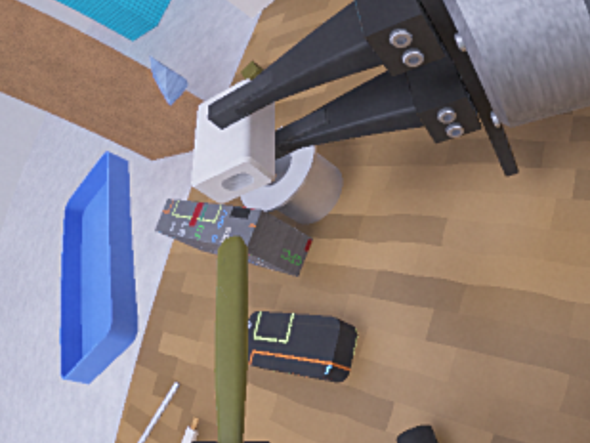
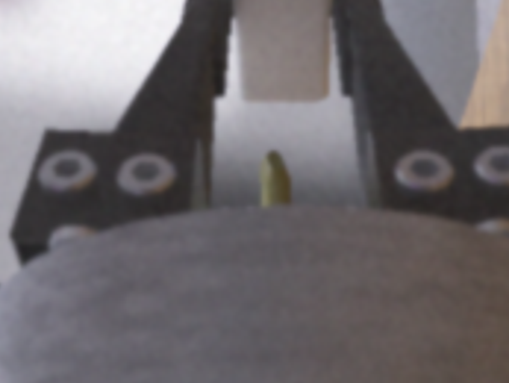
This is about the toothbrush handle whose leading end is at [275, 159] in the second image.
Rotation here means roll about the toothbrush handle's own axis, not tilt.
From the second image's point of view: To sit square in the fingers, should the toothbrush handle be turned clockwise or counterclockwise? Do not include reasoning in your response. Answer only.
Counterclockwise

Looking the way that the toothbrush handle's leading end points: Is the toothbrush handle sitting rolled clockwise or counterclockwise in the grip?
Counterclockwise
